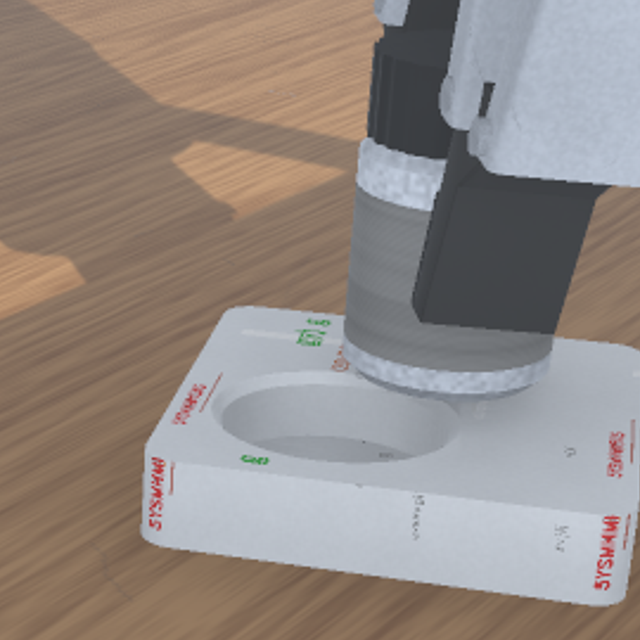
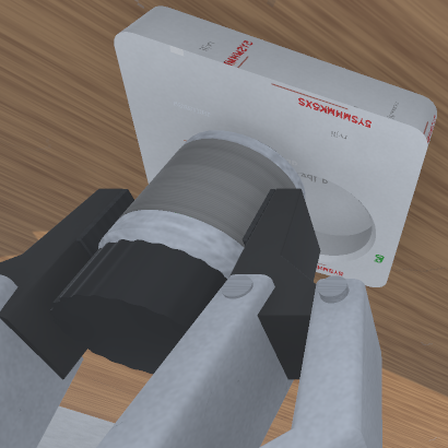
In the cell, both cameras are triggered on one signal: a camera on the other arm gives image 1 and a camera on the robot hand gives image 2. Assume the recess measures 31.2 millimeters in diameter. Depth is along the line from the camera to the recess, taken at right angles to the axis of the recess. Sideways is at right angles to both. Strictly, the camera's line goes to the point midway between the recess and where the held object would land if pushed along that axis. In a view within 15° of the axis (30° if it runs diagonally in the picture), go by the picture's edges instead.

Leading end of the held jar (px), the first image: (443, 369)
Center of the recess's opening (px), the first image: (334, 414)
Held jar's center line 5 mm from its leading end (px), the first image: (447, 336)
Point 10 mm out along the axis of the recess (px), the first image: (340, 346)
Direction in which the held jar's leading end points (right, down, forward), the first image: [-0.01, 0.92, 0.40]
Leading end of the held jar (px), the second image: (248, 175)
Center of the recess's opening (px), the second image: (313, 221)
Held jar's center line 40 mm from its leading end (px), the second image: (155, 313)
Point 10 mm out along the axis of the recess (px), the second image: (299, 249)
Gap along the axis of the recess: 3 mm
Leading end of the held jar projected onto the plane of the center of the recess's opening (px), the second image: (253, 168)
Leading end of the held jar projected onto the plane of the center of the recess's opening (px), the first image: (441, 387)
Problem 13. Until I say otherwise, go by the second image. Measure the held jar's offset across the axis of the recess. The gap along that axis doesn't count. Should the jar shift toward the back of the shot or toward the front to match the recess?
Toward the back
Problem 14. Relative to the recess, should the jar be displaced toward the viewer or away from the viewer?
Away from the viewer
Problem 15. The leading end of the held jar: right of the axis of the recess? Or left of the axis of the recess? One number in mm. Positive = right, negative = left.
-19
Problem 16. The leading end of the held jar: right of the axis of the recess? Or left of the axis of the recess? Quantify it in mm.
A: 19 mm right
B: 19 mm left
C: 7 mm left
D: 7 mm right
B
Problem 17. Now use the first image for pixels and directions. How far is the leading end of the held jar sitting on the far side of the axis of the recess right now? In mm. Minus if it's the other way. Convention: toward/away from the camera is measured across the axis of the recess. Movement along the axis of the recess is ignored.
14
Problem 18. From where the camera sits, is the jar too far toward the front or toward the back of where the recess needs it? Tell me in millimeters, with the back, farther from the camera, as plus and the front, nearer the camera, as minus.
+14 mm
